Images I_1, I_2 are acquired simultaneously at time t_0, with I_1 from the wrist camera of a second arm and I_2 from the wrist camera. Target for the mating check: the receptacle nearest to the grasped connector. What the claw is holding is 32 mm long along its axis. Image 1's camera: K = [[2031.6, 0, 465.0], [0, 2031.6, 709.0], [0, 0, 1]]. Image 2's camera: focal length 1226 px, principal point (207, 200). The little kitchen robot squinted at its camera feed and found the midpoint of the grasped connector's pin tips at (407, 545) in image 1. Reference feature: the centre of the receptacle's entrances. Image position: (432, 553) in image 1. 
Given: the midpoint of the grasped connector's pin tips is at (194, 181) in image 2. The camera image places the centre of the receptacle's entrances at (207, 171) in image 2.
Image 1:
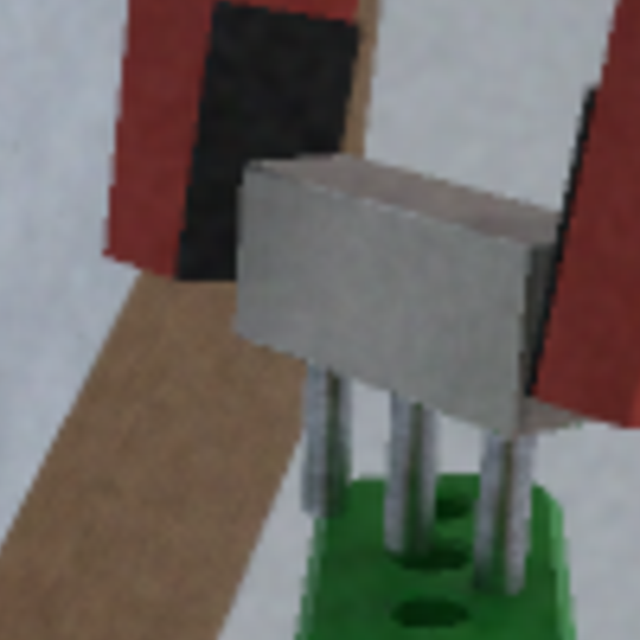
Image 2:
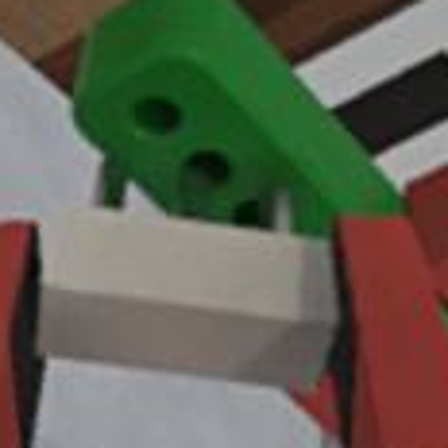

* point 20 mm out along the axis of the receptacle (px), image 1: (430, 347)
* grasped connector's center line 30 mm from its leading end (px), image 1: (428, 224)
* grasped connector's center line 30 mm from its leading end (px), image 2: (184, 327)
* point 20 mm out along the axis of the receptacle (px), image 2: (198, 272)
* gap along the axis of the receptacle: 0.1 cm
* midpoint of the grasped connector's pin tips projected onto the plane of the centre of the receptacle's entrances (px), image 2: (195, 177)
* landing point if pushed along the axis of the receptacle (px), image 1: (407, 553)
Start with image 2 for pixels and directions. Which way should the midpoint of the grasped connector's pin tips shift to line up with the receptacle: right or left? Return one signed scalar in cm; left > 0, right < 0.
-0.2
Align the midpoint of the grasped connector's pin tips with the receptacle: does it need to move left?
no
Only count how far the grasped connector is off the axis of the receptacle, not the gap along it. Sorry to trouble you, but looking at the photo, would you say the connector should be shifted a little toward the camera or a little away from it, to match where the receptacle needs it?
toward
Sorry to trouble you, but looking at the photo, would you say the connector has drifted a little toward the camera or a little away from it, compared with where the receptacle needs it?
away
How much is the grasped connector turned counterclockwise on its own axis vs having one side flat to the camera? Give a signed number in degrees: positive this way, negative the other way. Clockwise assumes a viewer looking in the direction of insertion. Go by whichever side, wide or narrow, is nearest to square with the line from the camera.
-5
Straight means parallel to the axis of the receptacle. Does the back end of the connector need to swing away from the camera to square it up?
Yes
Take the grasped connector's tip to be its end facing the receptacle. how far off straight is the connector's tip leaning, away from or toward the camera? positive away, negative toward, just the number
+5°
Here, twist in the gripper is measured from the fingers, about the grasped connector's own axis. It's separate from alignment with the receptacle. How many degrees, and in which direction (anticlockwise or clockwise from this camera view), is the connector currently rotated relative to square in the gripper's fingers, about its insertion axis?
9°, clockwise
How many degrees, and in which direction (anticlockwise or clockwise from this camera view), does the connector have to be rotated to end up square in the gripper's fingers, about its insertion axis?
9°, anticlockwise
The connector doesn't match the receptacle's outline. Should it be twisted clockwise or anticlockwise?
clockwise
